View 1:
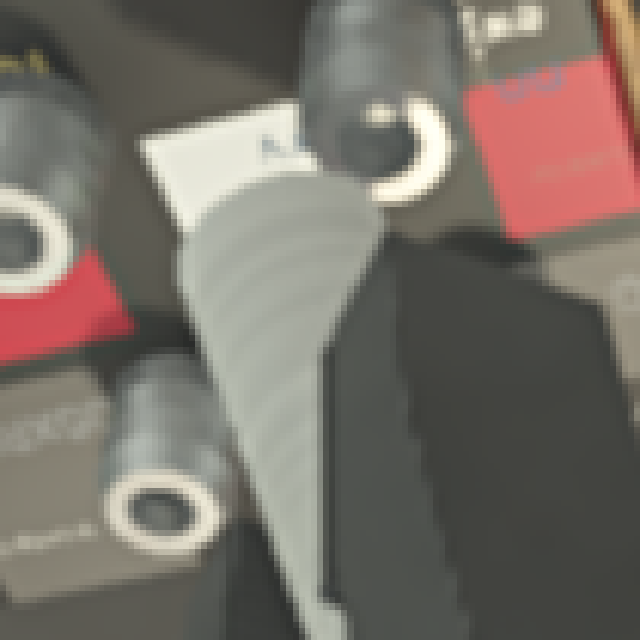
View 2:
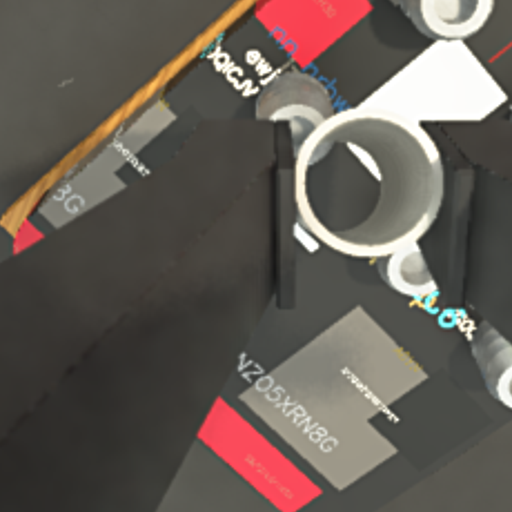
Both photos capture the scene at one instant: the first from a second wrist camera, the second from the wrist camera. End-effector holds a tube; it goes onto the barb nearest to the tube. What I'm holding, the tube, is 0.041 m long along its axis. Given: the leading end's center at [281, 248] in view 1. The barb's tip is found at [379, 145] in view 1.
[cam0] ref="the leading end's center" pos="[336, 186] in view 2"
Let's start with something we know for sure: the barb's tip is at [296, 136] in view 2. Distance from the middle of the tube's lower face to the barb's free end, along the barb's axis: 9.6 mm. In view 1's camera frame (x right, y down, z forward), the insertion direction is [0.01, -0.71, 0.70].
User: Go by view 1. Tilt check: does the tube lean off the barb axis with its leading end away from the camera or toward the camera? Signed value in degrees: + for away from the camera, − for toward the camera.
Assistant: -7

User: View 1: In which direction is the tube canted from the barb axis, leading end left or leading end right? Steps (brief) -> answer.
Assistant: Leading end at [281, 248]
10 mm back along its center line: [318, 339]
If it were straight, that would be at [270, 327]
The difference has a component of 48.3 px right
At about 13.22 px/mm, that's 48.3 / 13.22 = 3.7 mm
Its tail end leans asin(3.7 / 10) = 22° that way, so its leading end points left
=> left

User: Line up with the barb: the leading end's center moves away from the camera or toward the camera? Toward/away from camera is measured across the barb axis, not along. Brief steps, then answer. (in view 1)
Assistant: View 1: leading end at [281, 248], barb at [379, 145]
View 2: leading end at [336, 186], barb at [296, 136]
Let g be the gap along the axis, d the offset away from view 1's camera, and s the offset to the right in view 1
s ≈ -7.0 mm
In view 1 it looks 8.6 mm out along the axis: 0.55 g + 0.83 d + 0.03 s = 8.6
In view 2 it looks 5.5 mm across the axis (right is positive): 0.98 d - 0.18 s = 5.5
Solving: g = 9.5 mm, d = 4.3 mm
=> toward

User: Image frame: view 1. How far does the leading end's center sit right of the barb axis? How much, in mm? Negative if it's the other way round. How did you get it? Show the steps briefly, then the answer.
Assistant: Leading end at [281, 248], barb at [379, 145]
Gap along the axis ≈ 9.6 mm
Pushed straight on, it lands at [290, 178]
Its miss has a component of 85.0 px left
Scale that way ≈ 12.2 px/mm
Offset = 85.0 / 12.2 = 7.0 mm
=> -7.0
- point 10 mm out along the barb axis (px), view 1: [373, 217]
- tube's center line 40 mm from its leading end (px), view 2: [368, 181]
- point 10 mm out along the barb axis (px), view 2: [298, 155]
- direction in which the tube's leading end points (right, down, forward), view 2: [-0.01, 0.02, 1.00]
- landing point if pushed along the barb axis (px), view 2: [331, 165]

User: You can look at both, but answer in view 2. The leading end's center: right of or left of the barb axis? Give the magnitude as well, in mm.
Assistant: right, 5.1 mm

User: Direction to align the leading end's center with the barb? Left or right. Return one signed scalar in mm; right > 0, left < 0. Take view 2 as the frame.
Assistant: -5.1
